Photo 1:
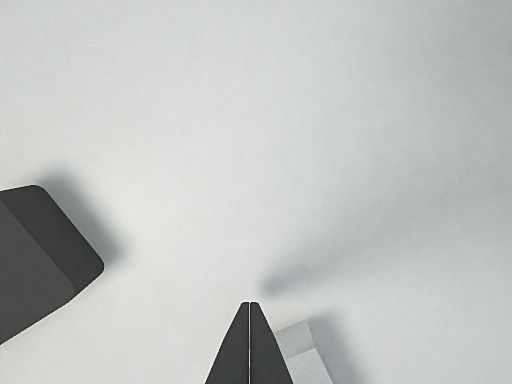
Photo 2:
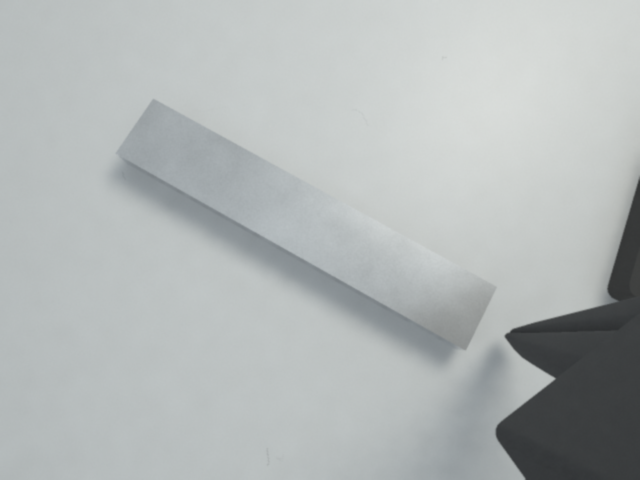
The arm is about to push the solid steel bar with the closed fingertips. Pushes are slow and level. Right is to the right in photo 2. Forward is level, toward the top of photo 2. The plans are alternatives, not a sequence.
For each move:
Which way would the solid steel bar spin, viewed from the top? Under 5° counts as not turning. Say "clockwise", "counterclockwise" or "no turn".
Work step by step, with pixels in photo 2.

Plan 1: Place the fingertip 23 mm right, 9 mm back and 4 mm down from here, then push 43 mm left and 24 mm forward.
Center of mass: (302, 222)
Path: (558, 358) to (468, 308)
Looking along the push, its line passes 3 mm right of the center of mass.
That leaves almost no lever to turn it.
Answer: no turn

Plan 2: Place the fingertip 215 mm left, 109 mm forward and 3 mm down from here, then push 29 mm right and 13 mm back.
Center of mass: (302, 222)
Path: (88, 127) to (142, 151)
The line of the push goes through the center of mass.
That leaves almost no lever to turn it.
Answer: no turn

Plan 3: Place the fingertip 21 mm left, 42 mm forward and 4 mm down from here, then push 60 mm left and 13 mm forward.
Center of mass: (302, 222)
Path: (462, 255) to (345, 230)
Looking along the push, its line passes 1 mm right of the center of mass.
The fingertip meets that side 73° from head-on, so it slides along it, and the force ends up left of the center of mass.
That turns it clockwise.
Answer: clockwise
